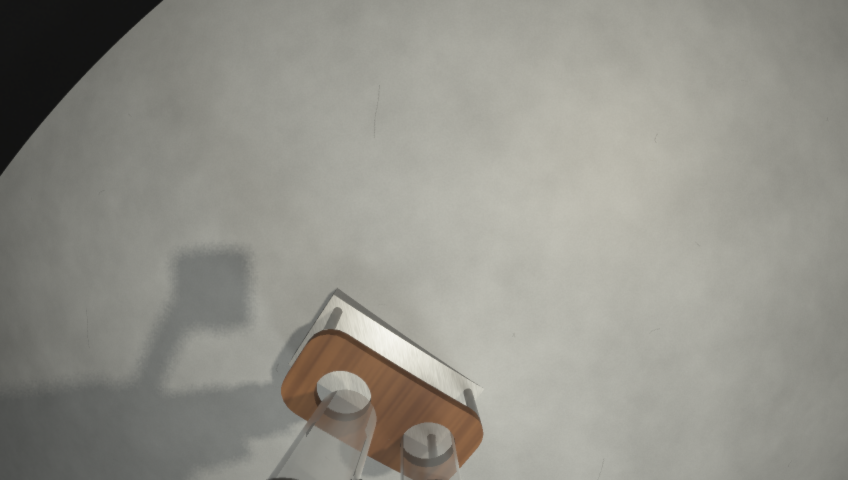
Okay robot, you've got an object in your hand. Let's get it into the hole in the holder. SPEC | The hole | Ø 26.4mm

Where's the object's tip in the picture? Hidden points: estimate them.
x=347, y=416
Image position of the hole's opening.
x=342, y=396
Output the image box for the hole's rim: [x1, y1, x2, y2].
[314, 370, 370, 421]
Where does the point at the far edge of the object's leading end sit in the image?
x=341, y=439
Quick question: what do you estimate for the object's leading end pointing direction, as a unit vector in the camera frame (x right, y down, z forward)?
[0.00, 0.01, 1.00]
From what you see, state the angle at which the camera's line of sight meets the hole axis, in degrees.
29
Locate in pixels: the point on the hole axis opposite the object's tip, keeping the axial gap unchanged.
x=338, y=409
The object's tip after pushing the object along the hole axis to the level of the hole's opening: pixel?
x=350, y=403
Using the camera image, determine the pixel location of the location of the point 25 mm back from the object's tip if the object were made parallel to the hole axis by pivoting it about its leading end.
x=340, y=448
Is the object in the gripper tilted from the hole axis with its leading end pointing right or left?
right
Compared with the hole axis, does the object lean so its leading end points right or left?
right
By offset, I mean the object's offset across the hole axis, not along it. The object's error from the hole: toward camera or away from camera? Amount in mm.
Away from camera, 2 mm.
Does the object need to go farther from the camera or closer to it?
Closer to the camera, by 2 mm.
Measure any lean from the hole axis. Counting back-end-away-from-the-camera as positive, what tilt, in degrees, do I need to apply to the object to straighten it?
9 degrees
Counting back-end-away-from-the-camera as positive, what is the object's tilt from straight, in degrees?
-9 degrees
